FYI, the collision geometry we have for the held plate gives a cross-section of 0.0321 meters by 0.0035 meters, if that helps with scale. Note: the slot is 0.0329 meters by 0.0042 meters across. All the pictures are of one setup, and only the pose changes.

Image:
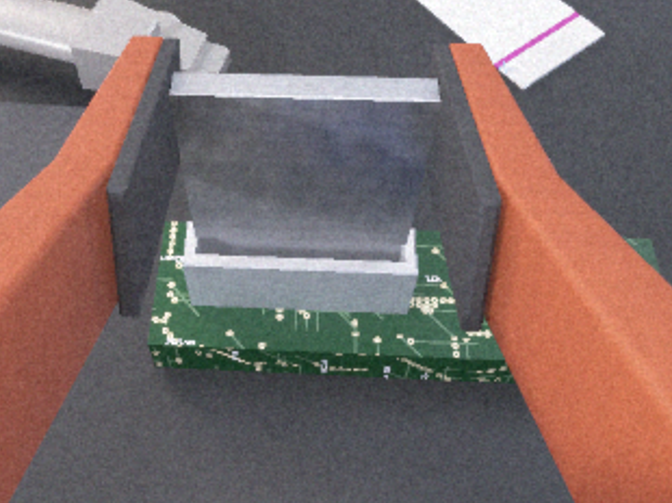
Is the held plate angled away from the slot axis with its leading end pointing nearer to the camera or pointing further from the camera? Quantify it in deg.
0°
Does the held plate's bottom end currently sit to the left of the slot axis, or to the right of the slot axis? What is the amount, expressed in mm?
0.0 mm
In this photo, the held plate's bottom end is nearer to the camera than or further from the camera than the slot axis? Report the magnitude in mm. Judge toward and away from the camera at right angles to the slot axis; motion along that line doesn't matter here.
Further, 0.2 mm
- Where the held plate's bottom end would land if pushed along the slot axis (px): (300, 244)
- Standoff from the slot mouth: 4.4 mm

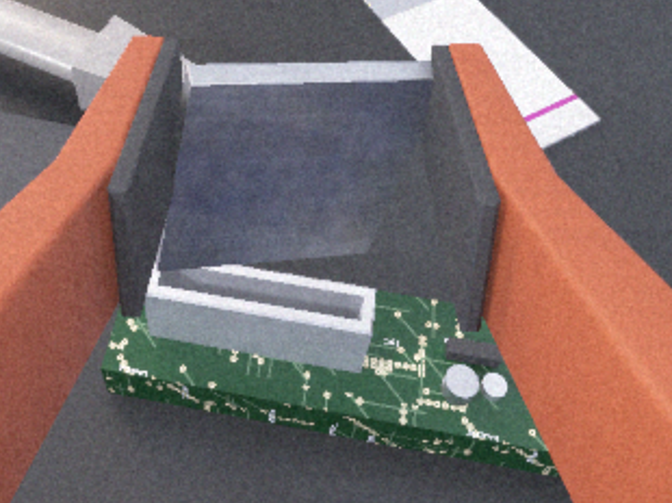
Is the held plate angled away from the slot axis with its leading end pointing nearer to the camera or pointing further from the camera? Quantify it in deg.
Nearer, 8°
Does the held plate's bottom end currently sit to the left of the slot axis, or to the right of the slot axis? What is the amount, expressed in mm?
0.0 mm
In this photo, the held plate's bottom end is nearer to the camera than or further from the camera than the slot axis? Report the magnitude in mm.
Nearer, 0.2 mm
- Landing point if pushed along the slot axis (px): (260, 291)
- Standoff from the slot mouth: 12.3 mm
